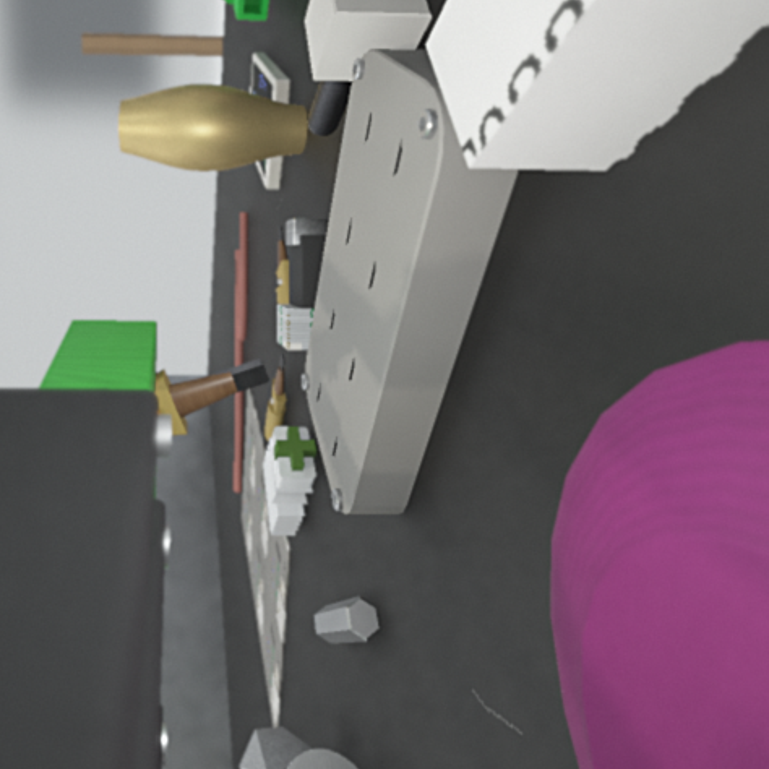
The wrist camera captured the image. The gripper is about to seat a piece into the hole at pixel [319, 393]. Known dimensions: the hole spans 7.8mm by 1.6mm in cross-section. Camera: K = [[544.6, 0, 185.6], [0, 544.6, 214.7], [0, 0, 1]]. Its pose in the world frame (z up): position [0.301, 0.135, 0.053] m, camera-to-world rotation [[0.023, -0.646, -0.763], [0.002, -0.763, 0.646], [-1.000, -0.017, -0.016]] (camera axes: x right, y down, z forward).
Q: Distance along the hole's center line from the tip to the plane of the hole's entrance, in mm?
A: 21.7 mm

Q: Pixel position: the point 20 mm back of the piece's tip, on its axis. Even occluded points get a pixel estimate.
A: [175, 401]

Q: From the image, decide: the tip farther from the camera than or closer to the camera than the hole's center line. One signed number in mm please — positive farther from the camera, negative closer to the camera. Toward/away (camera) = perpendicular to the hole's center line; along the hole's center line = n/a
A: -43.3

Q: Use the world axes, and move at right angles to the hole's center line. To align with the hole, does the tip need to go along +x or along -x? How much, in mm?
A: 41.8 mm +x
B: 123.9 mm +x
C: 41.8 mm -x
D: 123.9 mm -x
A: C

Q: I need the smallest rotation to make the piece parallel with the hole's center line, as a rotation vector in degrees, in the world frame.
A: [-12, 18, 0]

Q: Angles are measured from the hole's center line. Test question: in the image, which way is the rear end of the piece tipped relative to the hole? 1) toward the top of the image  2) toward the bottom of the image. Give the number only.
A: 2

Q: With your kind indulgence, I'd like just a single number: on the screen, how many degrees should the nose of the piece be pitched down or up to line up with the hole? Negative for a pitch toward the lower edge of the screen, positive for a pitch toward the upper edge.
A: -18°

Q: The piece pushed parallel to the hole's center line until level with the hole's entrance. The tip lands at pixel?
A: [370, 372]

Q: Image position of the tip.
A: [266, 371]

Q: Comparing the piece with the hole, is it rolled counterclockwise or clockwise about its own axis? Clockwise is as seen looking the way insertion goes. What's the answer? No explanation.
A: counterclockwise

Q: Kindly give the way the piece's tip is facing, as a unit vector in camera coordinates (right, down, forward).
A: [0.94, -0.34, -0.08]

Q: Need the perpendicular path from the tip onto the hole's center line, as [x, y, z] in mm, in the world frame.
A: [-41.8, 12.5, 0.0]

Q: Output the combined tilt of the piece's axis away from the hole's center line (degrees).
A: 22 degrees
